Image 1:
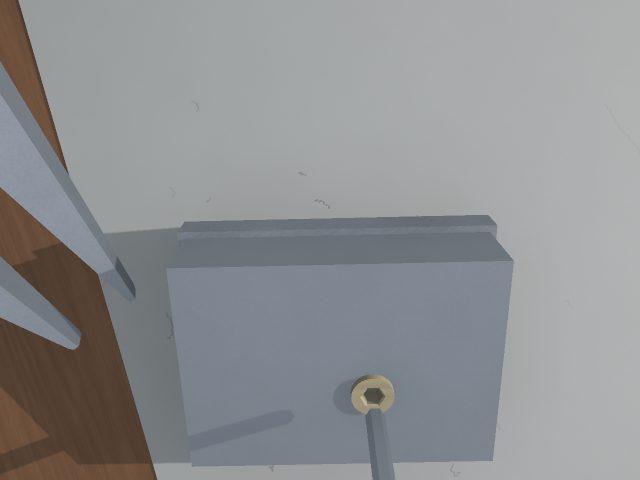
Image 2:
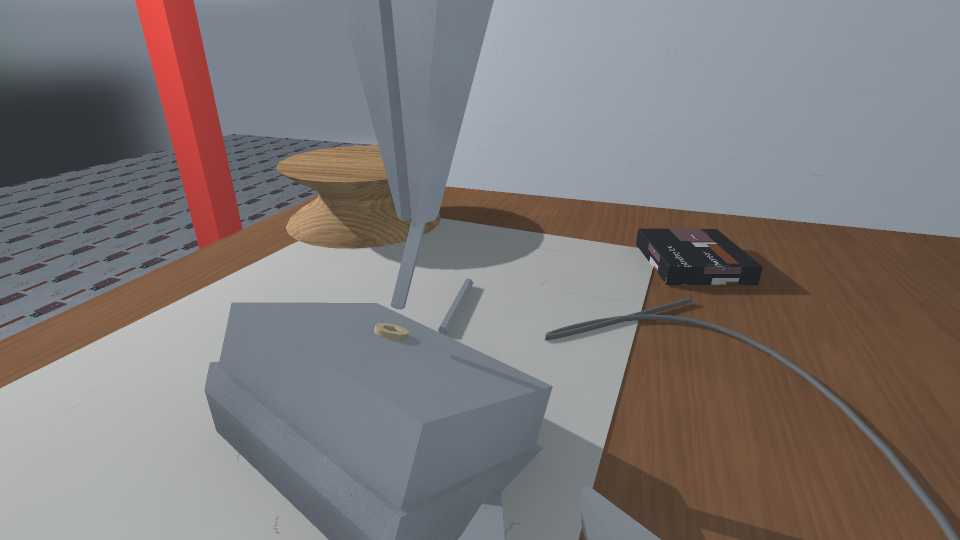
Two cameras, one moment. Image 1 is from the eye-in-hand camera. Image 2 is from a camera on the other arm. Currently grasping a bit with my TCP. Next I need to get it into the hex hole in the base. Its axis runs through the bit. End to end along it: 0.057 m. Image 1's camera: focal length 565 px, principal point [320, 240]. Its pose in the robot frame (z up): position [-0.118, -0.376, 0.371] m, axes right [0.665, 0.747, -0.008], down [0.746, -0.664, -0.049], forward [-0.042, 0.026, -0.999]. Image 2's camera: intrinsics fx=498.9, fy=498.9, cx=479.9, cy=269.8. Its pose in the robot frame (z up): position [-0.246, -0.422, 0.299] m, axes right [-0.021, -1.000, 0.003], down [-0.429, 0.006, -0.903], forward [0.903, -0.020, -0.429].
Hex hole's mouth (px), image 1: [372, 397]
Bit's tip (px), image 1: [374, 414]
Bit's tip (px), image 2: [397, 307]
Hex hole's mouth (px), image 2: [392, 328]
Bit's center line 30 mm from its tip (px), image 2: [416, 232]
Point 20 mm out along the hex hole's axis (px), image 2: [404, 279]
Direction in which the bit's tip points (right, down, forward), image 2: [-0.26, 0.96, 0.12]
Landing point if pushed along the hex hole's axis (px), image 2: [392, 328]
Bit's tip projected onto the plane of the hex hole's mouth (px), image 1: [372, 396]

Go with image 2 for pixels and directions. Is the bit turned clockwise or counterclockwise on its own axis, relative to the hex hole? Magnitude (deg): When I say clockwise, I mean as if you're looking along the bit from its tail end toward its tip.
0 degrees

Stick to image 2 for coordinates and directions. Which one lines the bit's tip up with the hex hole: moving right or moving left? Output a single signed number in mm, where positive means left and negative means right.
0.0
